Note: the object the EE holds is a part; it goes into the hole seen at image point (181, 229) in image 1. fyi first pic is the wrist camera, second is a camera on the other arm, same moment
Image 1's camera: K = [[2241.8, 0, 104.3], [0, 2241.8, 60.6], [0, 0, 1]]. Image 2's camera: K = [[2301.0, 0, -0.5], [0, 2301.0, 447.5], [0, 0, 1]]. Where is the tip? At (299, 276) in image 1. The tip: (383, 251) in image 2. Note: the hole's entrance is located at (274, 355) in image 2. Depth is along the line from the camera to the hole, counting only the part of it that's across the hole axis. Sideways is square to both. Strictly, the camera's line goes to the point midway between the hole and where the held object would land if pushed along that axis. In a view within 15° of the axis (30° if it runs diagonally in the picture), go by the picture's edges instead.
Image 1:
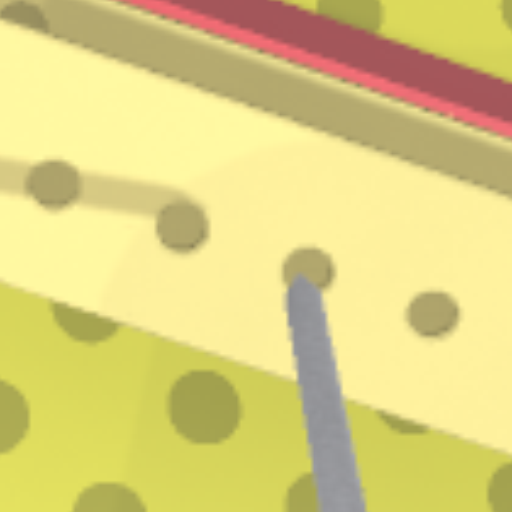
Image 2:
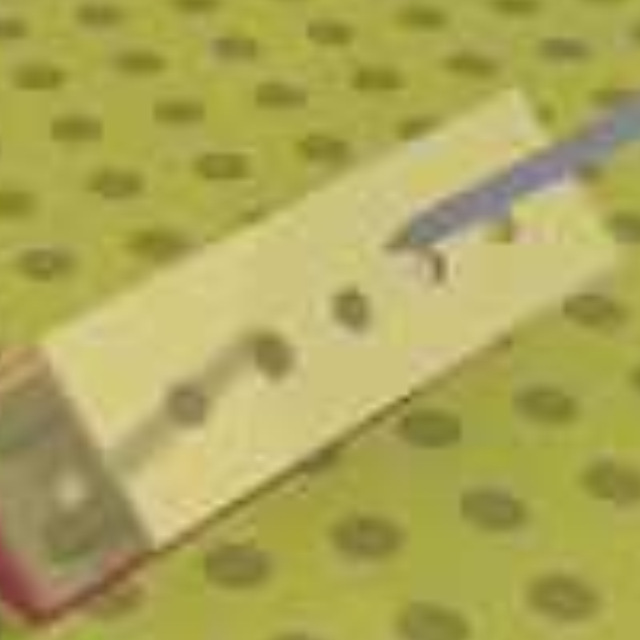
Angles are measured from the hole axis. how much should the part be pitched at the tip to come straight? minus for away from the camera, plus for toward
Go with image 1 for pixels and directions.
-4°

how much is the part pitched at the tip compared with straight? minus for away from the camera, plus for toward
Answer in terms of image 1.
+4°

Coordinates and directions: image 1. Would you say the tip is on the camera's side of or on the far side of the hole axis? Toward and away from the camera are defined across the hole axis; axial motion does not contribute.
far side

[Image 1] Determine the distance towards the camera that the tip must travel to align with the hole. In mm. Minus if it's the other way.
2

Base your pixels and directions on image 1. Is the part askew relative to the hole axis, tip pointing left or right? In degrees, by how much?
1° right
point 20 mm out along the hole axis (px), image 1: (188, 308)
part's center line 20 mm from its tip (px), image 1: (318, 381)
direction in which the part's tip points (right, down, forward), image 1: [0.00, -0.32, 0.95]
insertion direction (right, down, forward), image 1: [0.00, -0.26, 0.97]
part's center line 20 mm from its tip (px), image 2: (517, 181)
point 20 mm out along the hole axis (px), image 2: (387, 283)
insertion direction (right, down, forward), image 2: [-0.44, 0.31, 0.84]
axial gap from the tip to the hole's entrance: 12 mm
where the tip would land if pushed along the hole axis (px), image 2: (318, 294)
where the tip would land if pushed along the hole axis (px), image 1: (288, 231)
